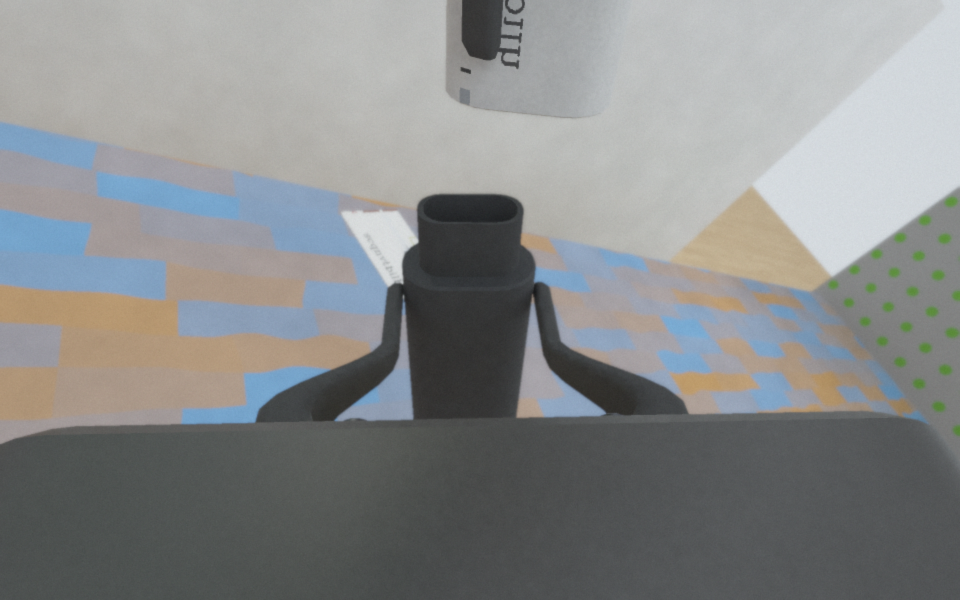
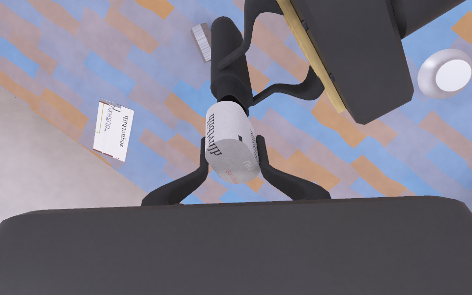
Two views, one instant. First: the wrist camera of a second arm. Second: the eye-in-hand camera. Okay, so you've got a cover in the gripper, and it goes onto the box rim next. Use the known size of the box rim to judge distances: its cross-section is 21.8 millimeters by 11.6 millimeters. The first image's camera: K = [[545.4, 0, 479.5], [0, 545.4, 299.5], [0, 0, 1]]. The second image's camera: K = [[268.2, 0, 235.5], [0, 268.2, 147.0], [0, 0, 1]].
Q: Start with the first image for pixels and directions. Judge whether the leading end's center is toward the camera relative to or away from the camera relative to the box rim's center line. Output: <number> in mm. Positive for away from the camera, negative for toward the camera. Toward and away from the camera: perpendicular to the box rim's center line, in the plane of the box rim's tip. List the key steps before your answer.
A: The first image: leading end at (527, 93), box rim at (470, 208)
The second image: leading end at (230, 124), box rim at (233, 108)
Let g be the gap along the axis, d the offset away from the first image's camera, and s the offset to the right in the first image
s ≈ 9.3 mm
In the first image it looks 19.6 mm out along the axis: 0.85 g + 0.53 d - 0.03 s = 19.6
In the second image it looks -2.1 mm across the axis (right is positive): -0.9 d - 0.44 s = -2.1
Solving: g = 24.8 mm, d = -2.2 mm
Answer: -2.2
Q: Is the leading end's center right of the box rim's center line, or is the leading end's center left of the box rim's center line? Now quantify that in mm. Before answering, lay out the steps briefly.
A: Leading end at (527, 93), box rim at (470, 208)
Gap along the axis ≈ 24.7 mm
Pushed straight on, it lands at (516, 216)
Its miss has a component of 45.9 px right
Scale that way ≈ 4.95 px/mm
Offset = 45.9 / 4.95 = 9.3 mm
Answer: 9.3 mm right
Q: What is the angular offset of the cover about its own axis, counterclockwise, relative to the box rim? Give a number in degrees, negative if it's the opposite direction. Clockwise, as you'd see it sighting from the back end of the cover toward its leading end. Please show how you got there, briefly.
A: Across its leading end, its midline runs from (446, 85) to (610, 101)
Matched to the box rim, that would run from (445, 90) to (608, 96)
So it's rolled about 10° clockwise
Answer: -10
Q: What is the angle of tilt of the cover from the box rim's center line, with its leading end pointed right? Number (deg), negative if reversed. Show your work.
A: Leading end at (527, 93)
10 mm back along its center line: (534, 30)
If it were straight, that would be at (533, 30)
The difference has a component of 1.1 px right
At about 6.32 px/mm, that's 1.1 / 6.32 = 0.2 mm
Its back end leans asin(0.2 / 10) = 1° that way, so its leading end points left
Answer: -1
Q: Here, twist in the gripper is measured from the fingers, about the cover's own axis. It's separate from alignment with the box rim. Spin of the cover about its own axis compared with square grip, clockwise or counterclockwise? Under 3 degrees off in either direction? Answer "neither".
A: counterclockwise
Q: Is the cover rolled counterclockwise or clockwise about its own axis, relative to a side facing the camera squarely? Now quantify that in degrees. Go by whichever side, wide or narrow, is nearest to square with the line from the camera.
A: 1 degree clockwise
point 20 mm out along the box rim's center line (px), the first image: (473, 112)
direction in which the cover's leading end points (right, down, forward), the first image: [-0.05, 0.74, 0.67]
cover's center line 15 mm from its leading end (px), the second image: (232, 145)
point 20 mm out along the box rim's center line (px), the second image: (235, 131)
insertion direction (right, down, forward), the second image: [-0.06, -0.71, 0.70]
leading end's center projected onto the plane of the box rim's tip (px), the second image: (228, 94)
